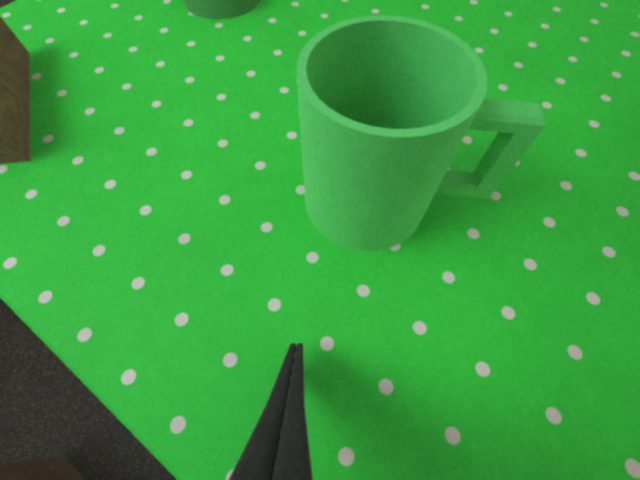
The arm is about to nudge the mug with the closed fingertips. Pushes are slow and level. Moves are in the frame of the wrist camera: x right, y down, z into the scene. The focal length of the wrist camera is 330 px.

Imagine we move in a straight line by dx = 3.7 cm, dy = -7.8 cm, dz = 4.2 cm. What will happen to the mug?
It slides, and turns clockwise by about 10° (seen from above).
